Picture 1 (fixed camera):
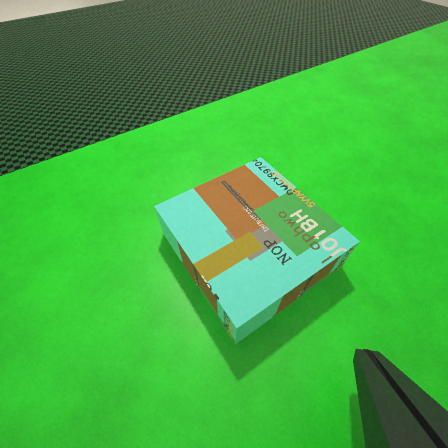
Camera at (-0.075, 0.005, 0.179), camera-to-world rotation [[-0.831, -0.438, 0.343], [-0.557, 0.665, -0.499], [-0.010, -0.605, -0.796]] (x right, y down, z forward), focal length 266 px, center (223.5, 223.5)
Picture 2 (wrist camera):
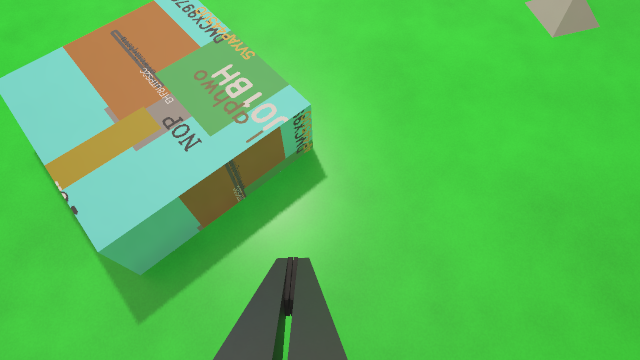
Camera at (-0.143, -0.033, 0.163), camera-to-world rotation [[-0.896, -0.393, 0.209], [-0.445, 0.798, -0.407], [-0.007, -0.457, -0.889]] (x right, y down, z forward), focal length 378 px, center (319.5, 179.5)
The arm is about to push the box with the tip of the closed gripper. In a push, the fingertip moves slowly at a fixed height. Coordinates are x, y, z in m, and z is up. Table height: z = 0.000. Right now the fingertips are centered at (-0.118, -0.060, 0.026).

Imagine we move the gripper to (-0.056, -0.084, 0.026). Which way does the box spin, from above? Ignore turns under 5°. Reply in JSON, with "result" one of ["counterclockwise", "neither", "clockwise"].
{"result": "neither"}

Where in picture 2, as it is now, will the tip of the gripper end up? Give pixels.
(191, 148)

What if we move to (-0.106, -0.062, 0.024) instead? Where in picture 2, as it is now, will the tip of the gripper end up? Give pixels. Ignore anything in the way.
(270, 246)

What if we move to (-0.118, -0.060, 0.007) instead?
(296, 276)

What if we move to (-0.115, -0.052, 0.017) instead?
(278, 287)

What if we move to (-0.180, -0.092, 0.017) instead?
(477, 266)
